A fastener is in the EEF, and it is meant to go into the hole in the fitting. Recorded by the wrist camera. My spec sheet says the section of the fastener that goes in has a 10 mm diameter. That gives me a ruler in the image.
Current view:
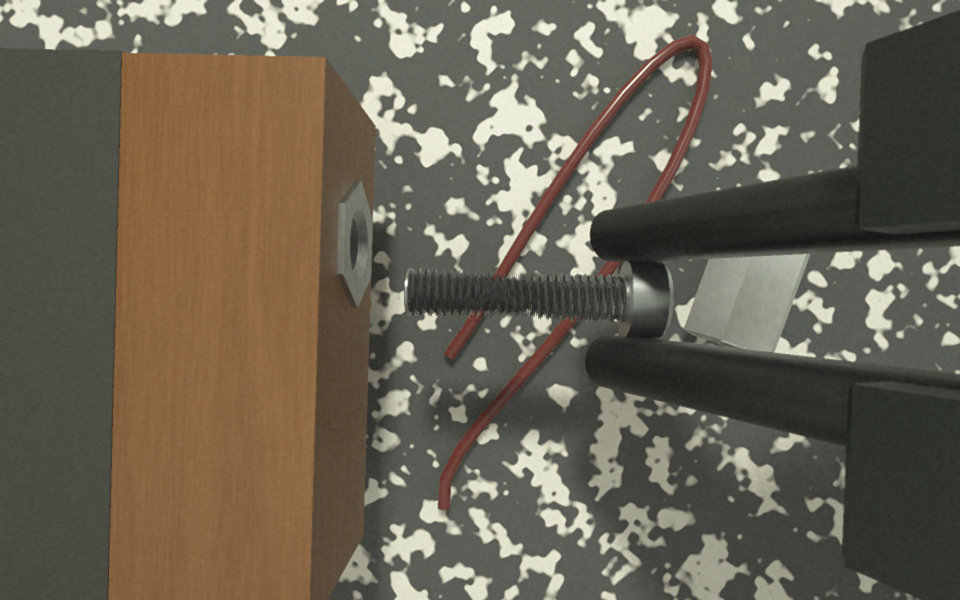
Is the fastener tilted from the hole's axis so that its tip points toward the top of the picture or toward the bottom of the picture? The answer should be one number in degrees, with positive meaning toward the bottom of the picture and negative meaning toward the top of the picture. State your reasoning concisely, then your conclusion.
Tip at (407, 292)
50 mm back along its center line: (653, 300)
If it were straight, that would be at (653, 300)
The difference has a component of 0.0 px toward the top of the picture
At about 4.94 px/mm, that's 0.0 / 4.94 = 0.0 mm
Its back end leans asin(0.0 / 50) = 0° that way
So: 0
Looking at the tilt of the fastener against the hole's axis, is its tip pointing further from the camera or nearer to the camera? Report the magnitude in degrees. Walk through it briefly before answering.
Tip at (407, 292)
50 mm back along its center line: (653, 300)
If it were straight, that would be at (653, 300)
The difference has a component of 0.0 px further from the camera
At about 1.37 px/mm, that's 0.0 / 1.37 = 0.0 mm
Its back end leans asin(0.0 / 50) = 0° that way
So: 0°
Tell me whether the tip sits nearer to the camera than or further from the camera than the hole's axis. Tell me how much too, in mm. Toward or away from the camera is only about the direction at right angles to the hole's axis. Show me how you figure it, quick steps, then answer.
Tip at (407, 292), hole at (359, 244)
Gap along the axis ≈ 8.9 mm
Pushed straight in, it lands at (364, 290)
Its miss has a component of 6.0 px further from the camera
Scale that way ≈ 1.23 px/mm
Offset = 6.0 / 1.23 = 4.9 mm
So: Further, 4.9 mm
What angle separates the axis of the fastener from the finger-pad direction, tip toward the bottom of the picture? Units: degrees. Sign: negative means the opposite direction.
0
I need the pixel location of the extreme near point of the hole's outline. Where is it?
(352, 242)
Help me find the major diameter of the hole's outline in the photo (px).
55 px
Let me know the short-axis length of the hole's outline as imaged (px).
14 px
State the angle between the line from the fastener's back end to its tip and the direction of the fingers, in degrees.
60°
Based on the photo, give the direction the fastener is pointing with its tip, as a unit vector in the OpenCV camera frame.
[-1.00, -0.03, 0.03]
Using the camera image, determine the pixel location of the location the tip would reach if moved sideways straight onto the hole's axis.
(404, 245)
